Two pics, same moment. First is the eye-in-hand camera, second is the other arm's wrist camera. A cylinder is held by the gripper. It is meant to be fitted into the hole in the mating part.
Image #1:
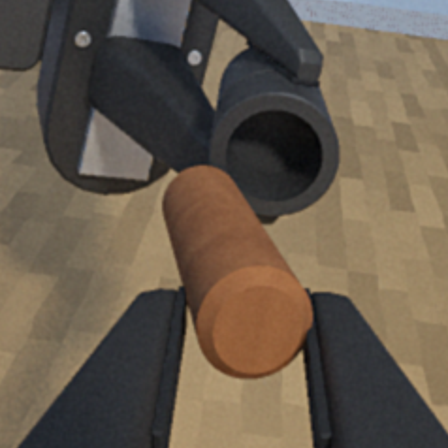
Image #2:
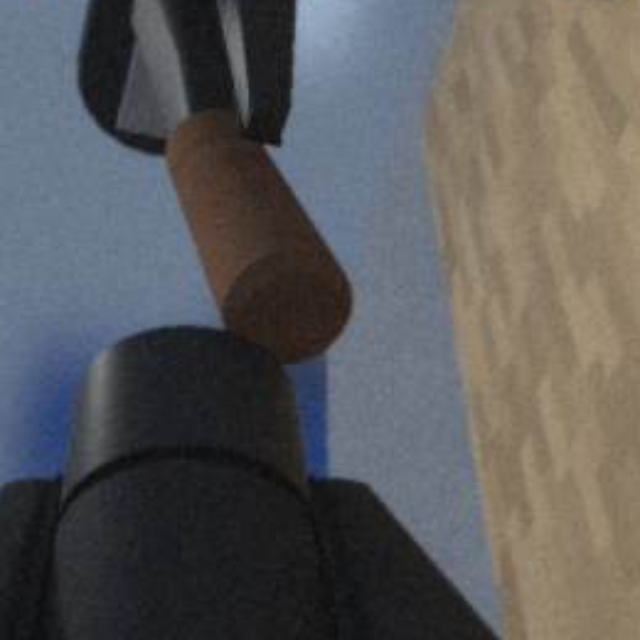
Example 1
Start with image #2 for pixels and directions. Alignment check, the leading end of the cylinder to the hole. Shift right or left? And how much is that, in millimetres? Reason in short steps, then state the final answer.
Tip at [292, 317], hole at [185, 406]
Gap along the axis ≈ 1.7 mm
Pushed straight in, it lands at [294, 329]
Its miss has a component of 113.7 px right
Scale that way ≈ 10.19 px/mm
Offset = 113.7 / 10.19 = 11.2 mm
Answer: left, 11.2 mm
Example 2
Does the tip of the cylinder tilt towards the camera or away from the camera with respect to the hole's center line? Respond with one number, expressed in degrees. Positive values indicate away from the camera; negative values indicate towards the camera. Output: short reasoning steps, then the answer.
Tip at [292, 317]
30 mm back along its center line: [231, 193]
If it were straight, that would be at [269, 154]
The difference has a component of 32.9 px away from the camera
At about 6.72 px/mm, that's 32.9 / 6.72 = 4.9 mm
Its back end leans asin(4.9 / 30) = 9° that way, so its tip points towards the camera
Answer: -9
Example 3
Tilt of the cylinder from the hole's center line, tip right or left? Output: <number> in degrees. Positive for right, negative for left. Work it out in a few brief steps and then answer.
Tip at [292, 317]
30 mm back along its center line: [231, 193]
If it were straight, that would be at [269, 154]
The difference has a component of 39.5 px left
At about 8.03 px/mm, that's 39.5 / 8.03 = 4.9 mm
Its back end leans asin(4.9 / 30) = 9° that way, so its tip points right
Answer: +9
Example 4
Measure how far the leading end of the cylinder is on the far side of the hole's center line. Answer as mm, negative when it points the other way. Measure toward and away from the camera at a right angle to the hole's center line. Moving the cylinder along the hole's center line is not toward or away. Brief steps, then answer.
Image #2: tip at [292, 317], hole at [185, 406]
Image #1: tip at [199, 201], hole at [274, 156]
Let g be the gap along the axis, d the offset away from image #2's camera, and s the offset to the right in image #2
s ≈ 11.2 mm
In image #2 it looks 8.3 mm out along the axis: 0.73 g - 0.68 d + 0.05 s = 8.3
In image #1 it looks -13.2 mm across the axis (right is positive): 0.91 d - 0.41 s = -13.2
Solving: g = 1.8 mm, d = -9.5 mm
Answer: -9.5
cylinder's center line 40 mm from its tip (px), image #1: [247, 306]
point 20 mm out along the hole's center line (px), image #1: [278, 205]
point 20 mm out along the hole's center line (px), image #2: [185, 279]
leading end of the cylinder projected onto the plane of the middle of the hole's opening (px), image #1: [200, 197]
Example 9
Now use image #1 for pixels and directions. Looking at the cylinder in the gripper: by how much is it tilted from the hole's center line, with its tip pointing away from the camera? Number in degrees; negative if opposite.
+7
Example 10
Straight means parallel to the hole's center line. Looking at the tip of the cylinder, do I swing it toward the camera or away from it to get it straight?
Toward
